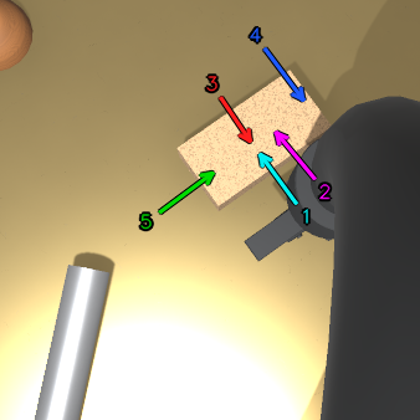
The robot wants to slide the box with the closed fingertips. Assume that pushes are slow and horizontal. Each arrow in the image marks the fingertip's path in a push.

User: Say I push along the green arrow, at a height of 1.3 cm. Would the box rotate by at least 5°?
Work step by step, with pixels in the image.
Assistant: The push goes from [160, 211] to [212, 173].
In the image, it goes mostly right.
The center of mass is at [253, 142].
The push's line passes through the center of mass.
Pushing right, through the center of mass, slides it with almost no turn.
Answer: No
